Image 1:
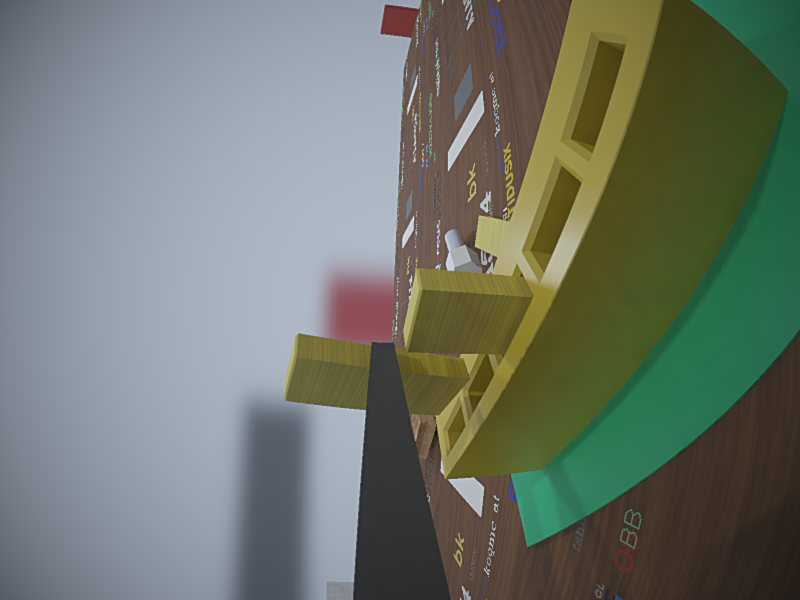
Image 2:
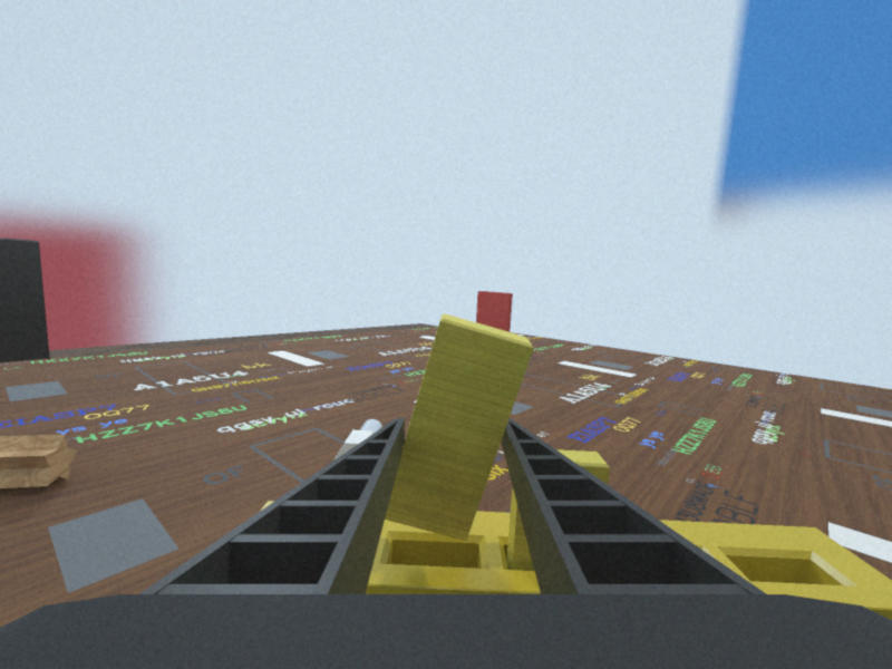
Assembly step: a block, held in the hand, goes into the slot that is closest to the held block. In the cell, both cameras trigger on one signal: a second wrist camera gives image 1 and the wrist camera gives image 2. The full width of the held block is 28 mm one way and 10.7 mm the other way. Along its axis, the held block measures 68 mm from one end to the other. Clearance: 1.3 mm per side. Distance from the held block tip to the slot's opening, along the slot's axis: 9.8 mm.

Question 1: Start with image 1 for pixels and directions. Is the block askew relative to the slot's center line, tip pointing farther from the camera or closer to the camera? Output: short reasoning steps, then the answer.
If it were straight, the block would be seen about 73° from end-on
It's seen about 59° from end-on
Its back end leans 73 - 59 = 14° closer to the camera, so its tip points farther from the camera
Answer: farther
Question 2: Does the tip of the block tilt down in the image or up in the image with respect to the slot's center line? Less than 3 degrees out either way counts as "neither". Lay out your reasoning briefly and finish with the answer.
Tip at (452, 388)
50 mm back along its center line: (336, 375)
If it were straight, that would be at (333, 385)
The difference has a component of 9.6 px up in the image
At about 2.54 px/mm, that's 9.6 / 2.54 = 3.8 mm
Its back end leans asin(3.8 / 50) = 4° that way, so its tip points down in the image
Answer: down
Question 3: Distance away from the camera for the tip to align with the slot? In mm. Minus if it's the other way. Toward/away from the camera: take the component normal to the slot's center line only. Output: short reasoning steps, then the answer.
Image 1: tip at (452, 388), slot at (476, 383)
Image 2: tip at (425, 521), slot at (435, 548)
Let g be the gap along the axis, d the offset away from image 1's camera, and s the offset downward in image 1
s ≈ 2.1 mm
In image 1 it looks 10.2 mm out along the axis: 0.93 g + 0.36 d = 10.2
In image 2 it looks -3.7 mm across the axis (right is positive): -0.81 d - 0.59 s = -3.7
Solving: g = 9.8 mm, d = 3.0 mm
Answer: -3.0
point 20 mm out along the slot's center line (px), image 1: (430, 383)
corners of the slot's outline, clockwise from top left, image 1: (483, 348), (491, 373), (469, 415), (463, 391)
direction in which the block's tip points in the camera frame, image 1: [0.92, 0.18, 0.34]
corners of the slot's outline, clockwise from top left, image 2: (392, 534), (479, 538), (481, 564), (386, 559)
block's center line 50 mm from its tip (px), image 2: (469, 384)
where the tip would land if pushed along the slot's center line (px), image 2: (424, 547)
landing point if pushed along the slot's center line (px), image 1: (473, 388)
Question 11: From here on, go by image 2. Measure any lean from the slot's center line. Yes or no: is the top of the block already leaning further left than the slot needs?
no
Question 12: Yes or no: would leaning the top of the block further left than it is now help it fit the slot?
yes
